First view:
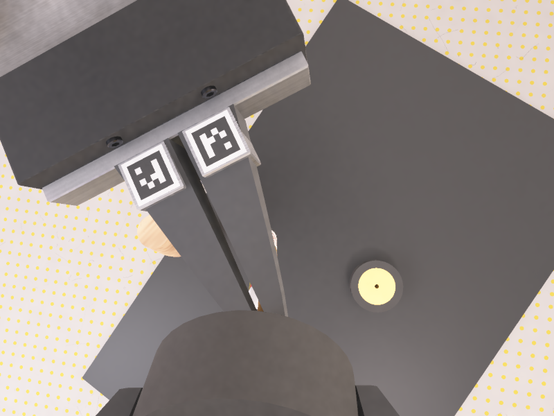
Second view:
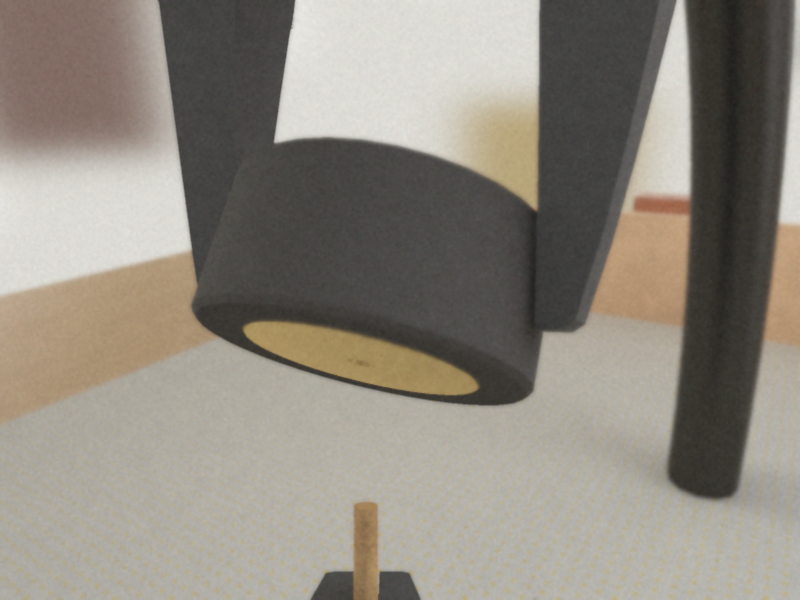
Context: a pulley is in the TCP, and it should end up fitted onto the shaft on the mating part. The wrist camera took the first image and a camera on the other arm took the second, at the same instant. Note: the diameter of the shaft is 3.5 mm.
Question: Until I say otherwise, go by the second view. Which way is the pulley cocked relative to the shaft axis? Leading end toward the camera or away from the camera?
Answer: Toward

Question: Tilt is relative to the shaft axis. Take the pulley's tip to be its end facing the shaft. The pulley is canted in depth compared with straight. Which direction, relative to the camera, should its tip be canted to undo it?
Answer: Away from the camera

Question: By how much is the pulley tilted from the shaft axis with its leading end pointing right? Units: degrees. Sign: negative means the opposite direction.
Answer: -14

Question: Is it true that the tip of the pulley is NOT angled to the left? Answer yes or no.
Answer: no

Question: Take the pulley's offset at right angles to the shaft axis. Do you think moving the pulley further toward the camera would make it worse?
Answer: Yes

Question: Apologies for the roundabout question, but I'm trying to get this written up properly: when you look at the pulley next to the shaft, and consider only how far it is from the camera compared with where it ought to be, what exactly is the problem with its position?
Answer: It's too close to the camera

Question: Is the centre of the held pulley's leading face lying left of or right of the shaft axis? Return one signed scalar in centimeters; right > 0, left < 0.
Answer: -0.07

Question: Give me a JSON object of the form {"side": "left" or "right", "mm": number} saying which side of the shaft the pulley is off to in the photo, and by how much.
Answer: {"side": "left", "mm": 0.7}
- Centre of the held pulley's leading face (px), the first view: [253, 377]
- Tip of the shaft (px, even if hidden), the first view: [261, 343]
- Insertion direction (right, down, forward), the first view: [-0.02, -0.23, 0.97]
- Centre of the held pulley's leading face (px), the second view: [360, 363]
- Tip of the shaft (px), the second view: [365, 505]
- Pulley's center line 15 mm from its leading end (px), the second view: [386, 262]
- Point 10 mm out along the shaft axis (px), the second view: [365, 434]
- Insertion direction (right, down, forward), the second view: [0.00, 1.00, -0.01]
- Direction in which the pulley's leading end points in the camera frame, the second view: [-0.22, 0.93, -0.28]
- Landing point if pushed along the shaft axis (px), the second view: [360, 514]
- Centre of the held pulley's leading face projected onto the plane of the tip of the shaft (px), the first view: [256, 332]

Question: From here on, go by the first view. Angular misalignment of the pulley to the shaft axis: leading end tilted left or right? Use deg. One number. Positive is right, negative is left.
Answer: 3

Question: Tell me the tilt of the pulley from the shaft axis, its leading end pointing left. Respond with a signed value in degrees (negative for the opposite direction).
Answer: -3

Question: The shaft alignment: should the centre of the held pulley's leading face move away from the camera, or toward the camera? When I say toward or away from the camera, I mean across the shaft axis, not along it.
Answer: Away
